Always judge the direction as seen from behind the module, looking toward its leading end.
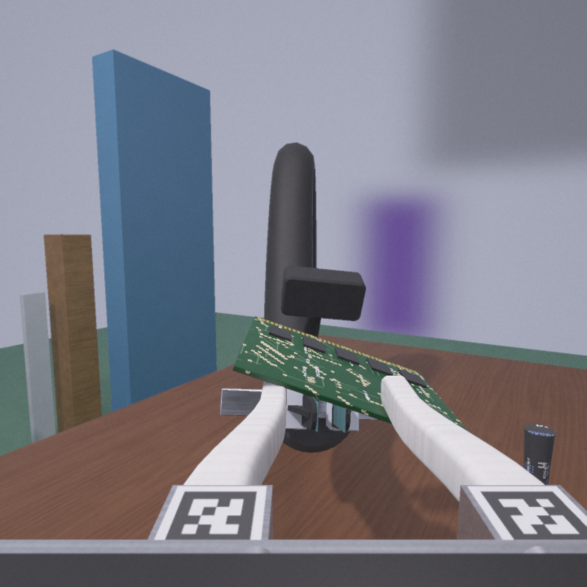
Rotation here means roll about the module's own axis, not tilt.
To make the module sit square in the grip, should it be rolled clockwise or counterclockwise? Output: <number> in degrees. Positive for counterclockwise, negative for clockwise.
19
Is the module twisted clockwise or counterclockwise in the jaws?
Clockwise
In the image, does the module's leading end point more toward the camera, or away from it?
Away
